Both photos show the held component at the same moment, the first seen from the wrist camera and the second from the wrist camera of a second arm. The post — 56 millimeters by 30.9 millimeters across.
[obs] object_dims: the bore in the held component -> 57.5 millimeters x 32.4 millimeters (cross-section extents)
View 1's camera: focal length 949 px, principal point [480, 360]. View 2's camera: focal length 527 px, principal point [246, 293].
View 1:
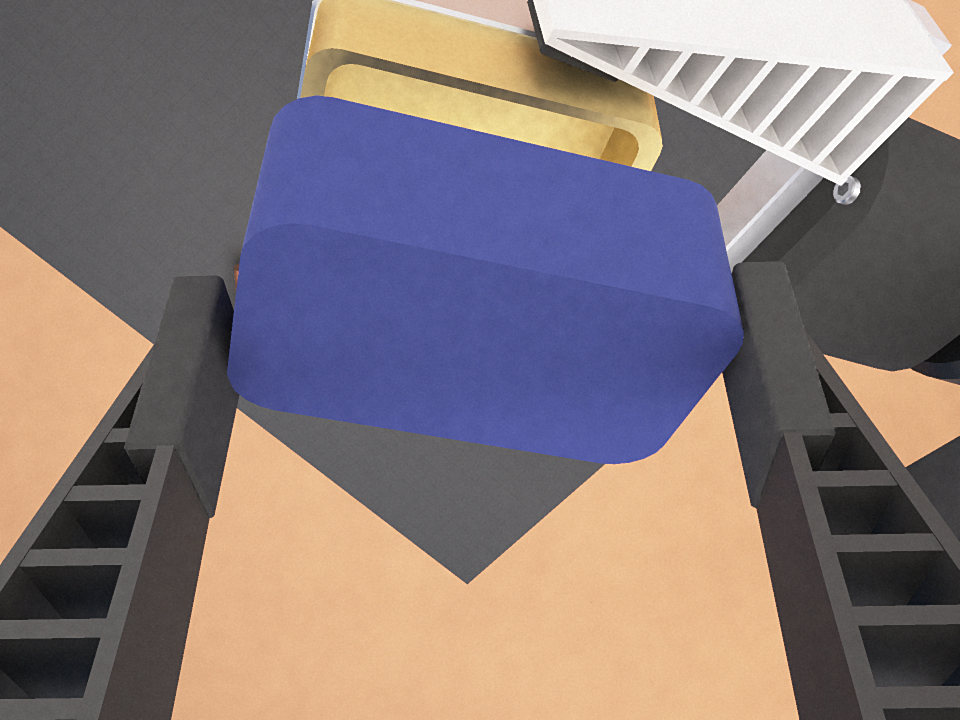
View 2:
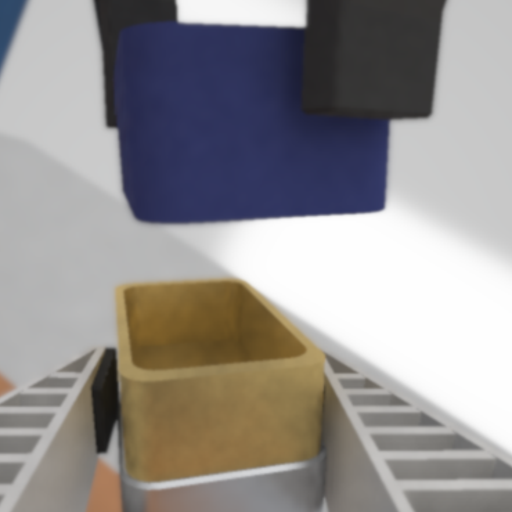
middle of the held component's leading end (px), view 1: [479, 236]
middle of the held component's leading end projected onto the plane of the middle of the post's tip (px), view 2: [227, 312]
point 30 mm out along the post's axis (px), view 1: [468, 304]
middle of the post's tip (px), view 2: [199, 314]
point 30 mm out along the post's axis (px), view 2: [197, 151]
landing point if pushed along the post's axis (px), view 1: [480, 141]
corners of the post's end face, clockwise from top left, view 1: [309, 41], [672, 130], [598, 268], [283, 201]

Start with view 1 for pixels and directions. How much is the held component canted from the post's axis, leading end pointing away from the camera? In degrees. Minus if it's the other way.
-1

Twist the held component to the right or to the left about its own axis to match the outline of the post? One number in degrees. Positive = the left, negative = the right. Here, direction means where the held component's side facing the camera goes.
0

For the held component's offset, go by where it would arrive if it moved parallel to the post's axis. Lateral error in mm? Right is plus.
1.5 mm

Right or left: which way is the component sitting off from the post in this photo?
right

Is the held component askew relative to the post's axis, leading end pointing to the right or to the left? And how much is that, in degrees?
0 deg
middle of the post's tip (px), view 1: [470, 167]
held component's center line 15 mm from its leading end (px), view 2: [225, 111]

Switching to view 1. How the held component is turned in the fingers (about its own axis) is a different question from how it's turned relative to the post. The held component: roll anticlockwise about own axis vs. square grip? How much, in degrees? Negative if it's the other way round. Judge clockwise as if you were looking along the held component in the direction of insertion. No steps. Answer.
-18
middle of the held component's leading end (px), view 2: [227, 198]
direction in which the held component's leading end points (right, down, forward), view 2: [0.02, 0.96, 0.27]

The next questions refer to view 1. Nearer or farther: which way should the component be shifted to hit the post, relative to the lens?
Farther
